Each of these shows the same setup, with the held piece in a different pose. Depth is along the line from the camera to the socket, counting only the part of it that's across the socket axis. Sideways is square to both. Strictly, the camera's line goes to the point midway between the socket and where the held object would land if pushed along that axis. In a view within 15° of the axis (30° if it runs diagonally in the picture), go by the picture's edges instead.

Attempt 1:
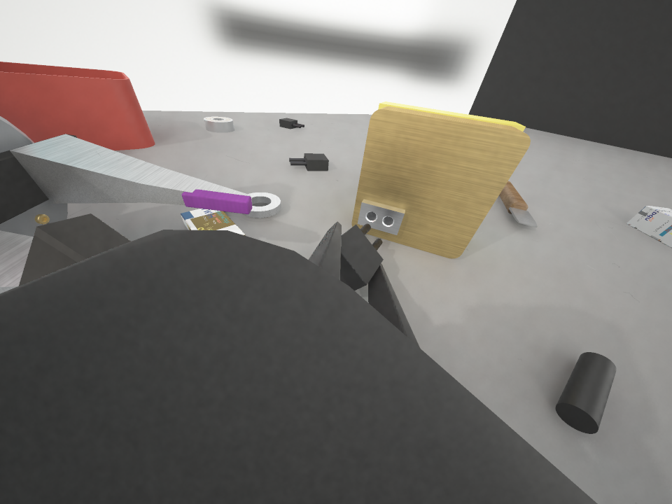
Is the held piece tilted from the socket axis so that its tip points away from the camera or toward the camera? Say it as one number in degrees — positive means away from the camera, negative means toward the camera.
4
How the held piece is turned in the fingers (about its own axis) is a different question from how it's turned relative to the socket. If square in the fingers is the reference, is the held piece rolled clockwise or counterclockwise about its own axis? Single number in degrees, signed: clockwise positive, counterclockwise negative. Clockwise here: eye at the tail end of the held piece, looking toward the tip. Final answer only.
0
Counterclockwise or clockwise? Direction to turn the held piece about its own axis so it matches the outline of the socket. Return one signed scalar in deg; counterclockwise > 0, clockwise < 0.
36
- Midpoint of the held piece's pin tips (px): (373, 234)

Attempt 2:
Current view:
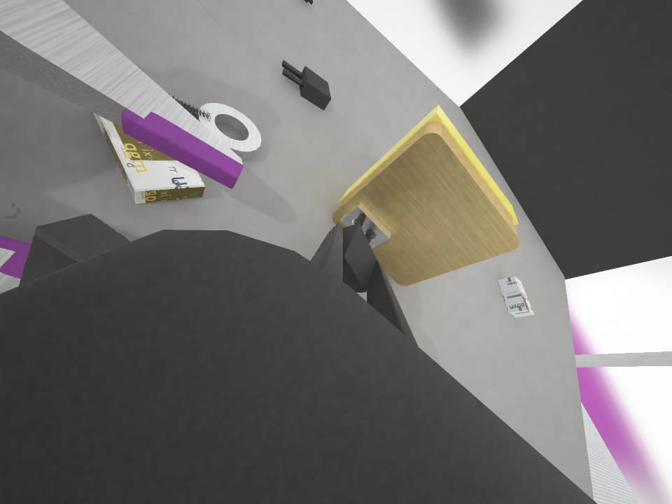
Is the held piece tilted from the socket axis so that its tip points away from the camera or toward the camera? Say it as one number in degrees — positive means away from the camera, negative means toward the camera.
1
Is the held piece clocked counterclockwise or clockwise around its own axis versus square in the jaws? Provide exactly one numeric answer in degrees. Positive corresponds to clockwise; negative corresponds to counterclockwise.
21
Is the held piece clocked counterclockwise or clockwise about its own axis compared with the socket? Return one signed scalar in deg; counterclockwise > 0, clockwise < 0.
-21
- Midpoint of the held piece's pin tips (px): (366, 224)

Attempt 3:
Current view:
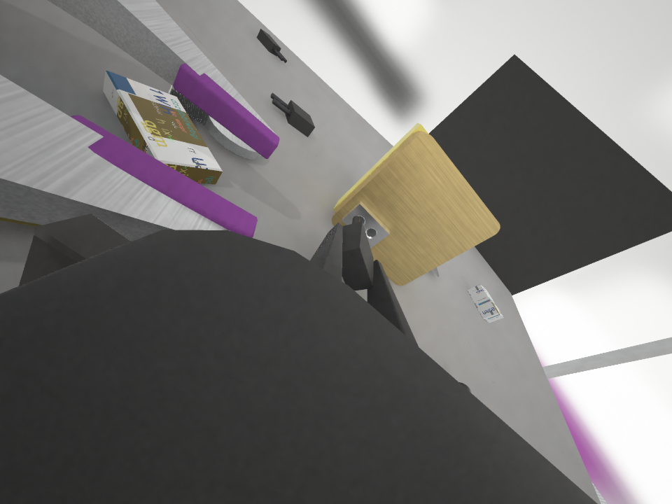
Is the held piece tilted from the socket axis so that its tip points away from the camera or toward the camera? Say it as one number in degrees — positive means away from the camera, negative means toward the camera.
-1
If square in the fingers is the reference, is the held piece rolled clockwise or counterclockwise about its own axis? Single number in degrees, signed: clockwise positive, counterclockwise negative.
28
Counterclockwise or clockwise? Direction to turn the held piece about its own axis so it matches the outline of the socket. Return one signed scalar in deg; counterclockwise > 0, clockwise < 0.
28
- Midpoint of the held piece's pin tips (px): (359, 227)

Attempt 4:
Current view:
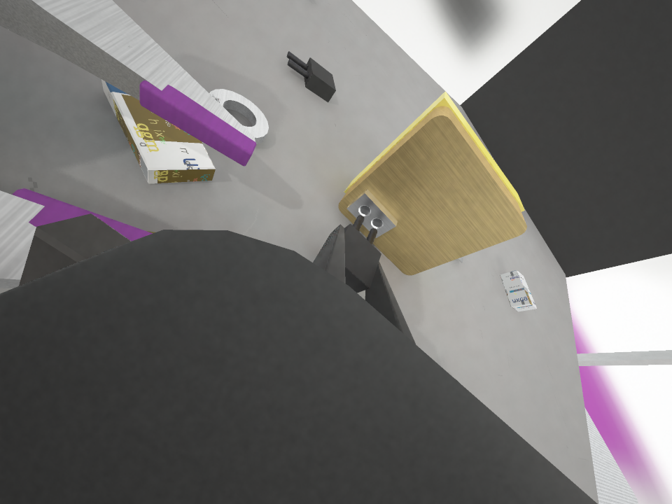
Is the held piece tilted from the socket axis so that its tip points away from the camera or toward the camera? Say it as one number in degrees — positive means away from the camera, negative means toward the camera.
0
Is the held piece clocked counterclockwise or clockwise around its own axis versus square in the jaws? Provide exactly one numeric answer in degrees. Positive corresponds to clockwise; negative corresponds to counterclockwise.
0
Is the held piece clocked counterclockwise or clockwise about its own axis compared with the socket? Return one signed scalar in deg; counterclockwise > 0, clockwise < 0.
0
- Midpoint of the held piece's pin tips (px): (367, 224)

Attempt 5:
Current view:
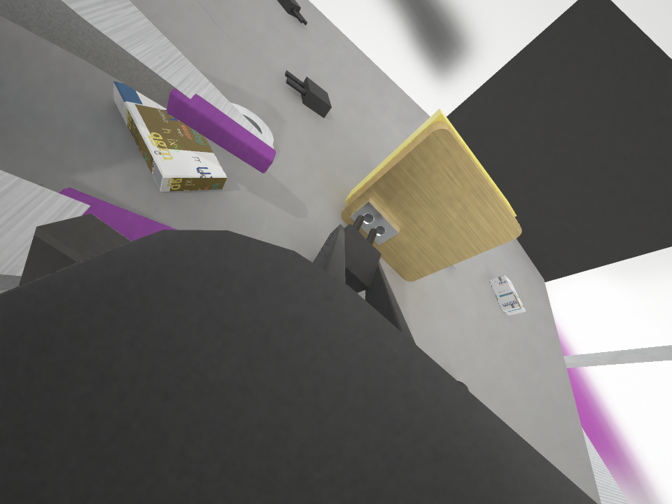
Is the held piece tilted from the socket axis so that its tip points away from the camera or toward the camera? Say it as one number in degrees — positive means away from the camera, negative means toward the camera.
-4
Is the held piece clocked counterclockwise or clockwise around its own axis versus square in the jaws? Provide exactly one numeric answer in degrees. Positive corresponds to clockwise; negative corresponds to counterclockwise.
0
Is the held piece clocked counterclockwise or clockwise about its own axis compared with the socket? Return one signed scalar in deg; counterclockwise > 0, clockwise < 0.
0
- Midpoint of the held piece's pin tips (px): (367, 224)

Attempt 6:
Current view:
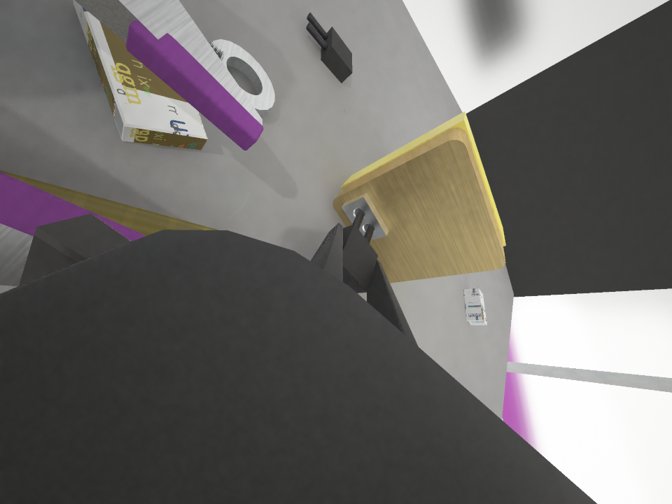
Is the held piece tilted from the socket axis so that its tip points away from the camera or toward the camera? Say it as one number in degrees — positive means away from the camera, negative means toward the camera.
-4
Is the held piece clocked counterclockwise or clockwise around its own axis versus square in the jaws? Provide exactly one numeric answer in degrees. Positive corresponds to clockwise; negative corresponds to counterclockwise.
14
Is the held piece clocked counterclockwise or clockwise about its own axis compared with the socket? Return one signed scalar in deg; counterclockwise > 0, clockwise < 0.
-1
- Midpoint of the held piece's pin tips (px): (366, 221)

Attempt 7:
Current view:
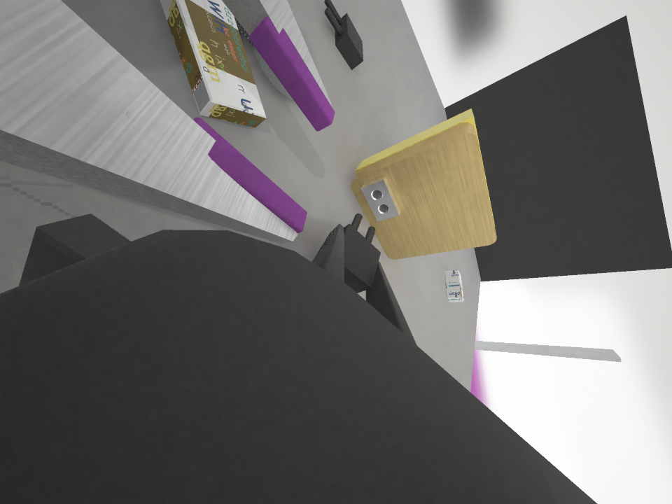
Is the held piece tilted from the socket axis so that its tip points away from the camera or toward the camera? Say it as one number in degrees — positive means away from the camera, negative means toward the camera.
-1
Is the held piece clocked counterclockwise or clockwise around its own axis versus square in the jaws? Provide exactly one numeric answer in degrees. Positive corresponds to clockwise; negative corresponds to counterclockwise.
0
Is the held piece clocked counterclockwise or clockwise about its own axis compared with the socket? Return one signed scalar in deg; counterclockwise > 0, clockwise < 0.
18
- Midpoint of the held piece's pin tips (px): (365, 223)

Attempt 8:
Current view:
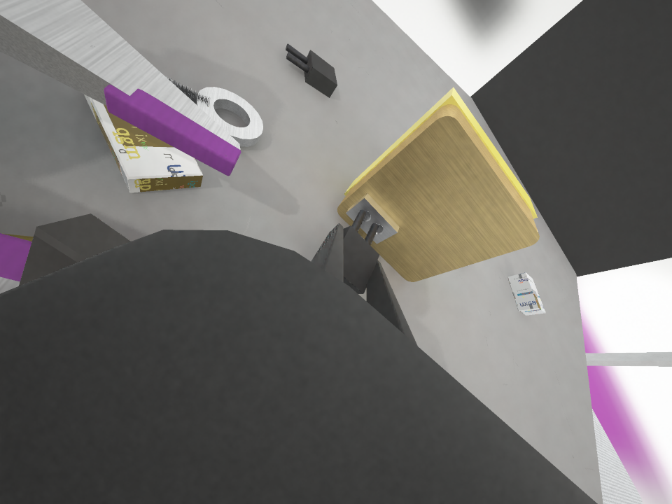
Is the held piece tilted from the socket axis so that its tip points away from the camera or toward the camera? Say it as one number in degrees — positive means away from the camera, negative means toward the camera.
-11
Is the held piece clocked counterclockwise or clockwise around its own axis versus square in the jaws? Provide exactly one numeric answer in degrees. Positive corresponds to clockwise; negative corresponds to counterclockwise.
8
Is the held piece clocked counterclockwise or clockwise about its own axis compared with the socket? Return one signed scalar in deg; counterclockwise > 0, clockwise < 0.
-7
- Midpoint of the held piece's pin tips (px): (369, 219)
